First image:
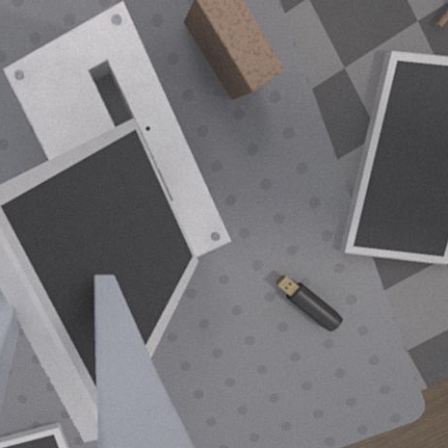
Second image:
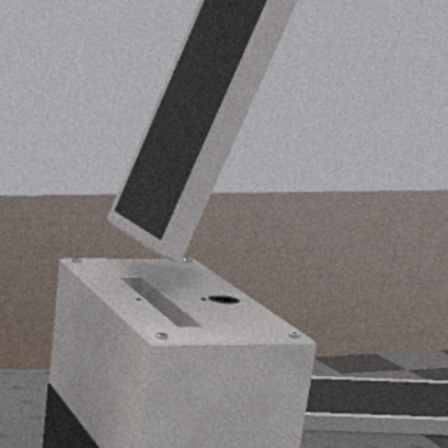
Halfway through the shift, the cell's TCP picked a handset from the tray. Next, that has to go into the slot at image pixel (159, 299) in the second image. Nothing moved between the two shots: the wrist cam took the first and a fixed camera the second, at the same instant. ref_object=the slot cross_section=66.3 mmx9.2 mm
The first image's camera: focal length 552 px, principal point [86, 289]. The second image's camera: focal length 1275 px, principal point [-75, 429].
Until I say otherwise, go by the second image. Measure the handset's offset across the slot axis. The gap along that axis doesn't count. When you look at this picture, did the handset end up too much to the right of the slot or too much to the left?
left

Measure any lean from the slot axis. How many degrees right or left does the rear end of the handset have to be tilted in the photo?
17° left.

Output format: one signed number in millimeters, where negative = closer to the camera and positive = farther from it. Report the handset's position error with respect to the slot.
25

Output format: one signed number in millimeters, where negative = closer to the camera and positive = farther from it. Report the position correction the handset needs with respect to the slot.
-25

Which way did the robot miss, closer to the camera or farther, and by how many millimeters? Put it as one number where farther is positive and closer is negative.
+25 mm

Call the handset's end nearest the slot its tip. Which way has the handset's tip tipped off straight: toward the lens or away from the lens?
Toward the lens, by 8°.

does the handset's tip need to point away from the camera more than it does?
yes

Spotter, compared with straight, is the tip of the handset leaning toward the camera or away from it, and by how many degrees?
Toward the camera, 8°
